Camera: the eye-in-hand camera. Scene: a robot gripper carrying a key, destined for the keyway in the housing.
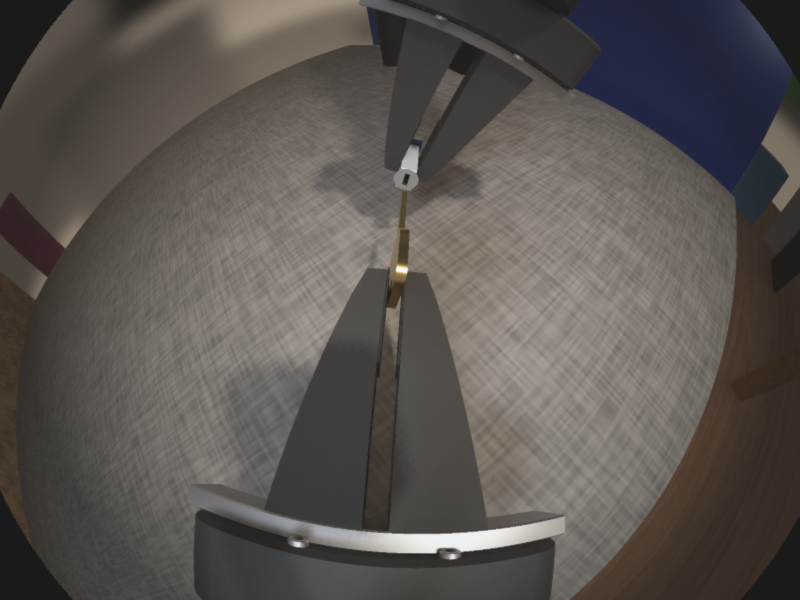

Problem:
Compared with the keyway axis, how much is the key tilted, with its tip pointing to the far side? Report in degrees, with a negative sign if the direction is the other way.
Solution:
-6.2
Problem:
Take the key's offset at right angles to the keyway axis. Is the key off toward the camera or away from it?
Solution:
toward
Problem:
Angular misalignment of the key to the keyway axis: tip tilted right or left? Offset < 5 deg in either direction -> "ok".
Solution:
ok
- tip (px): (404, 191)
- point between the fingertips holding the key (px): (396, 280)
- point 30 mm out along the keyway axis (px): (401, 215)
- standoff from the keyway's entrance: 15 mm
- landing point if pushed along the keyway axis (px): (406, 176)
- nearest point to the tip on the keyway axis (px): (403, 195)
